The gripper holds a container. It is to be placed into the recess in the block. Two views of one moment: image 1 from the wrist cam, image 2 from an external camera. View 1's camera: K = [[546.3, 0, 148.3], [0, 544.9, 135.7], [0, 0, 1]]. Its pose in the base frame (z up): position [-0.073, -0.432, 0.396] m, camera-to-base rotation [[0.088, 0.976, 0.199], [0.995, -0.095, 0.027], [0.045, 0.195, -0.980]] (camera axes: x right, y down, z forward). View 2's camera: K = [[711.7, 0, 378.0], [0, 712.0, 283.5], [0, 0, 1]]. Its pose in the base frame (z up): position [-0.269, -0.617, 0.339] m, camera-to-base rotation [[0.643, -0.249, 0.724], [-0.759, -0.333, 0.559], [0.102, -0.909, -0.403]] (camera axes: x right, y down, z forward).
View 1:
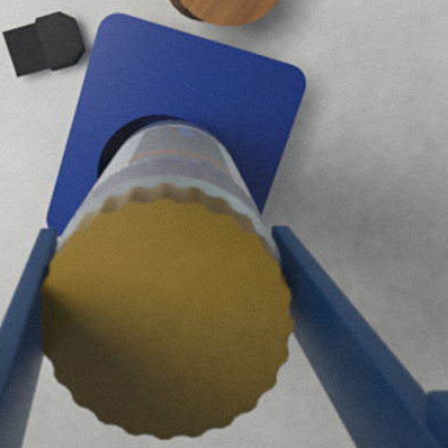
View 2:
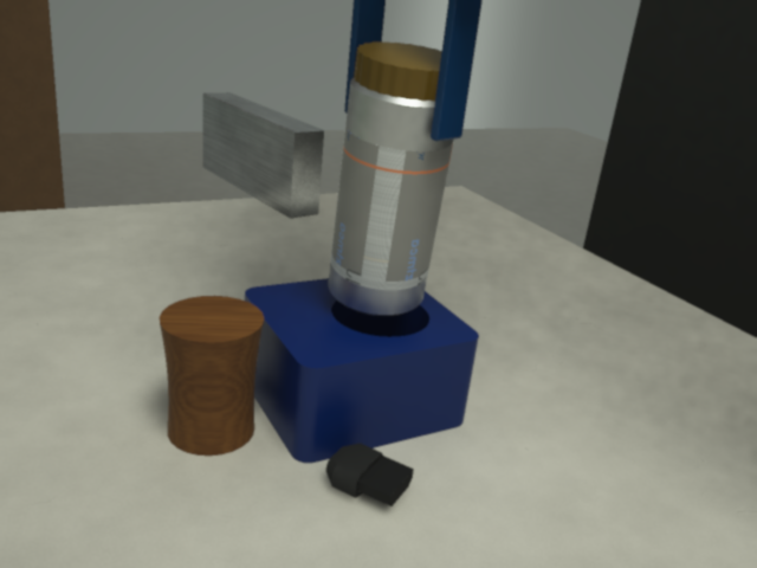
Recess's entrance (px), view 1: (158, 174)
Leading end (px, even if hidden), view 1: (173, 181)
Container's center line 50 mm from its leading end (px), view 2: (389, 199)
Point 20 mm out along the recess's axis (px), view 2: (384, 276)
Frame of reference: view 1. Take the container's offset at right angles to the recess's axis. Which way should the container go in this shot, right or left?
It should go left.
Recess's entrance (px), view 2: (380, 313)
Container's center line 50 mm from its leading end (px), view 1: (170, 217)
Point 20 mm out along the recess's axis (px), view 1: (161, 188)
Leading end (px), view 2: (375, 291)
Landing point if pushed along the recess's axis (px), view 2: (373, 309)
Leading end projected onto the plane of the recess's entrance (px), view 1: (170, 174)
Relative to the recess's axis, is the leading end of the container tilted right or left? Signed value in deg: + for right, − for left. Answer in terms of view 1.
5
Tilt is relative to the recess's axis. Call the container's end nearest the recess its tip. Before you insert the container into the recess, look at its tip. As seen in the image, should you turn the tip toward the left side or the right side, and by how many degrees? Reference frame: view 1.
The left side, 5 degrees
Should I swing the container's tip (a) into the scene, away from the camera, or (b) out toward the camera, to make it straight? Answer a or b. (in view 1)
b
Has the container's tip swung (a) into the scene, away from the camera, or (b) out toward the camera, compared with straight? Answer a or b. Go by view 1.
a
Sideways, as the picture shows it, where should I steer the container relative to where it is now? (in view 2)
Further right
